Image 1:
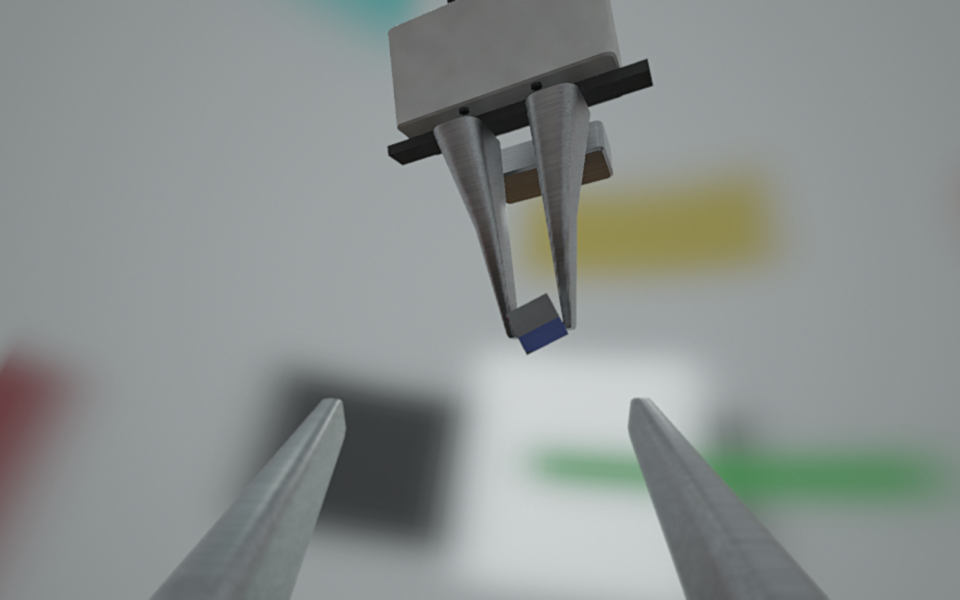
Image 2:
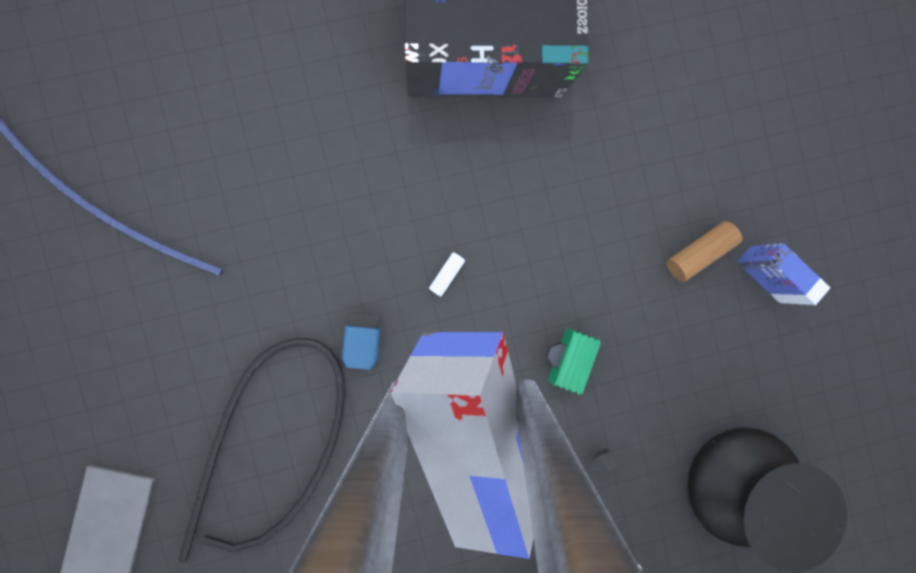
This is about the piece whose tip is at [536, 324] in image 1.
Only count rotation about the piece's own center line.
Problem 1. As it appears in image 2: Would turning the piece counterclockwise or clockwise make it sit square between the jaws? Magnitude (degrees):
counterclockwise, 17°
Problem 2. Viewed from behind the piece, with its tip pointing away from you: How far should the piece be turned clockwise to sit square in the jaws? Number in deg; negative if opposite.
-17
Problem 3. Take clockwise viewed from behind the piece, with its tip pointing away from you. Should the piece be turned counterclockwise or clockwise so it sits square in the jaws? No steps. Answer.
counterclockwise
